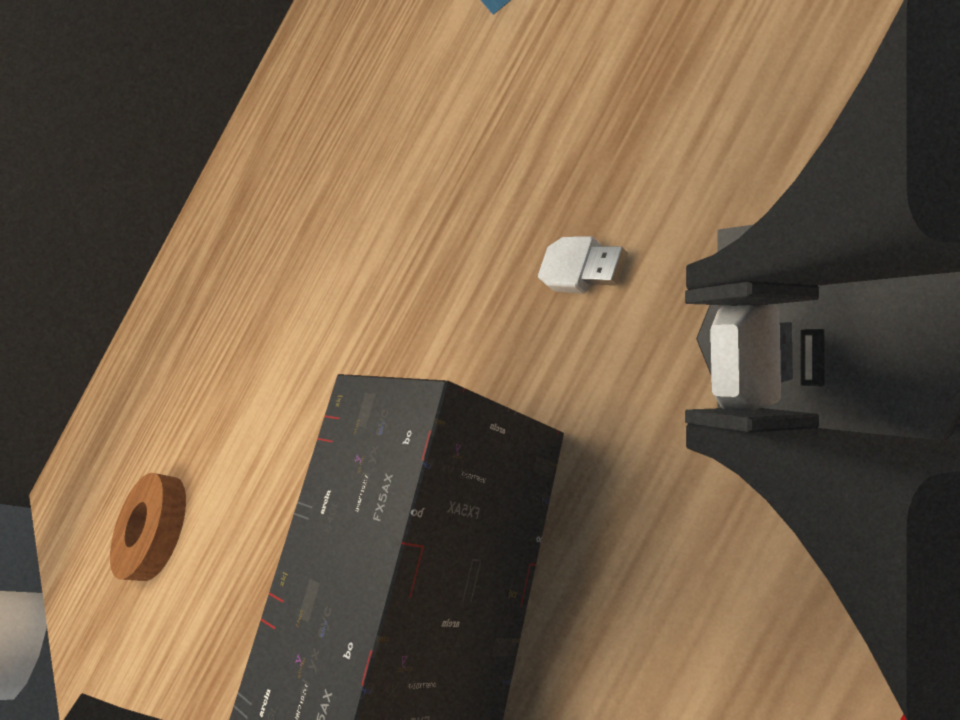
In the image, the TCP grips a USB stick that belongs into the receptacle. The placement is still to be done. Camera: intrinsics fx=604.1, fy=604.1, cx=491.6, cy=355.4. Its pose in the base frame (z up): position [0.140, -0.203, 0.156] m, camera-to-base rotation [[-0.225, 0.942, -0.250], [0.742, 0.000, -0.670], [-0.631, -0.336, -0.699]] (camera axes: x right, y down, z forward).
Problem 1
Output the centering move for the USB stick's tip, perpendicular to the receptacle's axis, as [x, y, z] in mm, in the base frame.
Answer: [1.4, 4.0, -0.5]
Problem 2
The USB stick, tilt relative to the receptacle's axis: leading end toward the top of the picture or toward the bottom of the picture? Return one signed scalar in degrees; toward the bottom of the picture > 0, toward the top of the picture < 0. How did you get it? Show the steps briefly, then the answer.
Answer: Leading end at (781, 350)
30 mm back along its center line: (726, 360)
If it were straight, that would be at (726, 349)
The difference has a component of 10.7 px toward the bottom of the picture
At about 5.77 px/mm, that's 10.7 / 5.77 = 1.9 mm
Its back end leans asin(1.9 / 30) = 4° that way, so its leading end points toward the top of the picture
Answer: -4
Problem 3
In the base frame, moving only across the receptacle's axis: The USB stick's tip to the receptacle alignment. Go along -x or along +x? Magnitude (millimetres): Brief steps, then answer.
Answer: Move right ≈ 4.0 mm, along [0.00, 1.00, 0.00]
Move toward the bottom of the picture ≈ 1.4 mm, along [0.94, 0.00, -0.34]
x: 4.0 × 0.0 + 1.4 × 0.94 = 1.3 mm
Answer: +x, 1.3 mm
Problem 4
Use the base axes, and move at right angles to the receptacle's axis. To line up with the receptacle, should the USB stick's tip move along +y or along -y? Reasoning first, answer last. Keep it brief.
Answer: Move right ≈ 4.0 mm, along [0.00, 1.00, 0.00]
Move toward the bottom of the picture ≈ 1.4 mm, along [0.94, 0.00, -0.34]
y: 4.0 × 1.0 + 1.4 × 0.0 = 4.0 mm
Answer: +y
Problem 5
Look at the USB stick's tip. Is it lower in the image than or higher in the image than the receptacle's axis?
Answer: higher
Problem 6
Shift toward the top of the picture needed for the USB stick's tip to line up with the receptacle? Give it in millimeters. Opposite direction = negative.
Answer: -1.4
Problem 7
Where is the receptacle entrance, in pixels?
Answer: (812, 357)
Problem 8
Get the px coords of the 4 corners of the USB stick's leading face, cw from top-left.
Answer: (769, 322), (792, 321), (793, 379), (770, 378)
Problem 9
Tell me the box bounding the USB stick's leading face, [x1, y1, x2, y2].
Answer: [769, 321, 793, 379]
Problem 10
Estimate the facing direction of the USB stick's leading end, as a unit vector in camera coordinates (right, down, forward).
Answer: [0.67, -0.06, 0.74]
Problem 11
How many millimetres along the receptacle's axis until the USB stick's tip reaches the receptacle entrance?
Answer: Unclear from nearly end-on: about 4 to 20 mm. A look from the side would settle it.
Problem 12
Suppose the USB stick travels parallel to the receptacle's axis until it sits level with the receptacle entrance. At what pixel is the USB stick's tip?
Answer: (792, 350)
